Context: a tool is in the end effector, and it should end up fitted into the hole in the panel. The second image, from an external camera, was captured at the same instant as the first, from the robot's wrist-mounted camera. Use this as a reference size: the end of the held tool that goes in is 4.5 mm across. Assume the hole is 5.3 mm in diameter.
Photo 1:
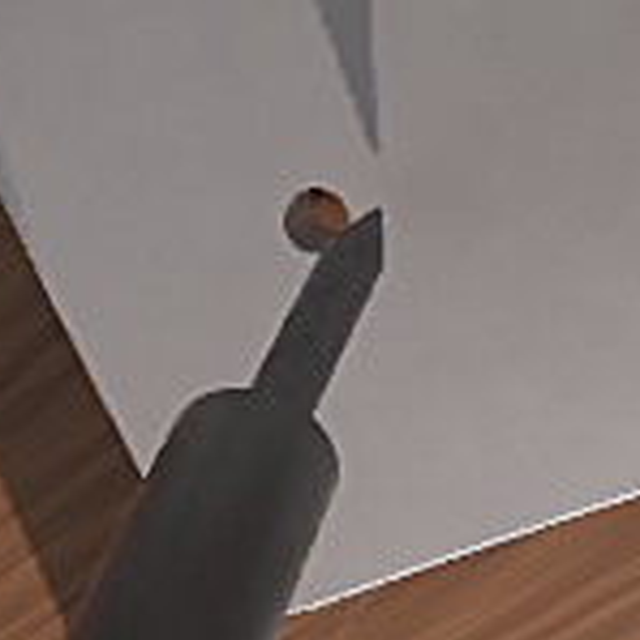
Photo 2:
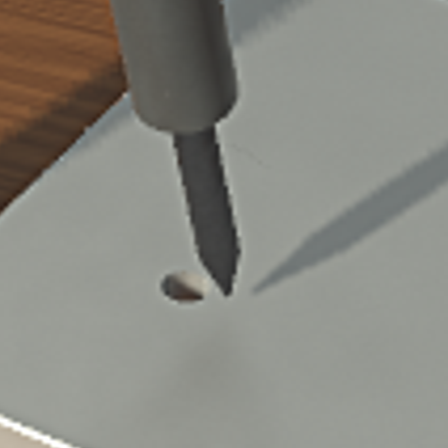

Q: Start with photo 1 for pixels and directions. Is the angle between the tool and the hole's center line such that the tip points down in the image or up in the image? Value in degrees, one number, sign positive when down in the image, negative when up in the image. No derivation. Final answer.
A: -15.3
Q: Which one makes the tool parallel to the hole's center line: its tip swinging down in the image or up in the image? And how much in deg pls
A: Down, 15.3 deg
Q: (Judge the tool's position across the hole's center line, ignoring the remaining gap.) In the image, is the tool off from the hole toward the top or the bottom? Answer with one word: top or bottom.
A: top
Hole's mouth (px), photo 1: (316, 221)
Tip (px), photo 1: (378, 210)
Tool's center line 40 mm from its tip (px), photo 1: (210, 551)
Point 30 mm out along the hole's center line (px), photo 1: (169, 344)
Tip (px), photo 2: (227, 294)
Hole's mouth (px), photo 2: (185, 286)
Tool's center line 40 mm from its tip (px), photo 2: (173, 34)
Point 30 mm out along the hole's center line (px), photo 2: (203, 61)
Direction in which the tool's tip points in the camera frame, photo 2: [0.11, 0.68, 0.72]
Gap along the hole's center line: 0.20 cm
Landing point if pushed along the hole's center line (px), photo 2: (226, 309)
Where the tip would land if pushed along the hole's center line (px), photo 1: (385, 204)
